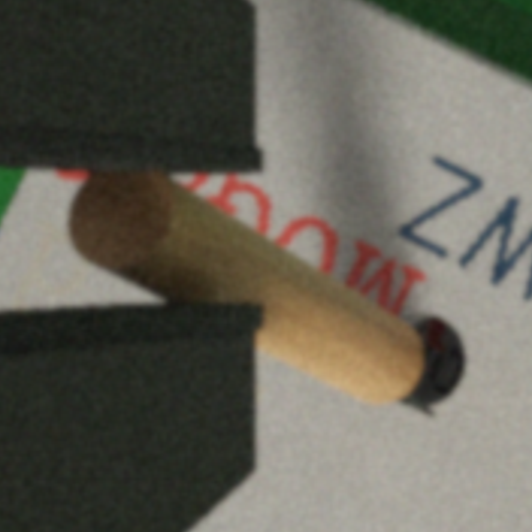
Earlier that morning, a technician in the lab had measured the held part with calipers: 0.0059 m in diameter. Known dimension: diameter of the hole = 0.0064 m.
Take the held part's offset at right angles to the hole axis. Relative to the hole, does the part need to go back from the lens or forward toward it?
Forward toward the lens, 2.4 mm.

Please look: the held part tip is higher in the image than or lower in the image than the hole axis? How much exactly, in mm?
Lower, 0.1 mm

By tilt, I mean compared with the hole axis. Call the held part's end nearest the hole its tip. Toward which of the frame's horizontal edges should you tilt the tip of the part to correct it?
Toward the top edge

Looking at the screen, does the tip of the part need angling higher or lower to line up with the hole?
Higher

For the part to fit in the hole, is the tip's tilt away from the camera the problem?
No

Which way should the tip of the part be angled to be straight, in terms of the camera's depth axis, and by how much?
Away from the camera, 2.4°

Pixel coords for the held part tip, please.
[381, 360]

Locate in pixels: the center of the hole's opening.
[420, 360]

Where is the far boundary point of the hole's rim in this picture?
[374, 359]

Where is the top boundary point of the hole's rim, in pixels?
[421, 312]

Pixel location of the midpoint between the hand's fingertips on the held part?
[195, 238]

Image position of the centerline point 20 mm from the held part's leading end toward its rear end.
[244, 283]

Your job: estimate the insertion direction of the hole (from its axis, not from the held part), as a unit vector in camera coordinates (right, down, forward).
[0.16, 0.06, 0.98]

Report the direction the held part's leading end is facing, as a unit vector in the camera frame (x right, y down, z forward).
[0.19, 0.28, 0.94]

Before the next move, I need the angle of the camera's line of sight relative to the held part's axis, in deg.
26.5°

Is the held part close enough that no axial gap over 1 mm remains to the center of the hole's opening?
Yes

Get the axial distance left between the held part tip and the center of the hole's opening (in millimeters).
0.8 mm

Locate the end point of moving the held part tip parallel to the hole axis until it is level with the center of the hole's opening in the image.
[386, 360]

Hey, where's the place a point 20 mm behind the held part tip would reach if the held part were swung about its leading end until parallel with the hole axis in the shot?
[251, 358]
